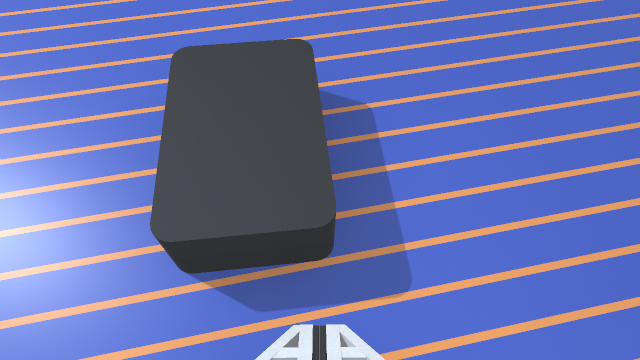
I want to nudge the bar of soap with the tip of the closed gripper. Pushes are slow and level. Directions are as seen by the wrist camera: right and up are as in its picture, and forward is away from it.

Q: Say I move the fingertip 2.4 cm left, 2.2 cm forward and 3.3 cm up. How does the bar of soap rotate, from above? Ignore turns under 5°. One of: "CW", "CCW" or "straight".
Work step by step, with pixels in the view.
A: The push goes from (319, 349) to (240, 213).
In the view, it goes mostly up.
The center of mass is at (248, 145).
The push's line passes left of the center of mass.
Pushing up, left of the center of mass, turns it clockwise.
Answer: CW
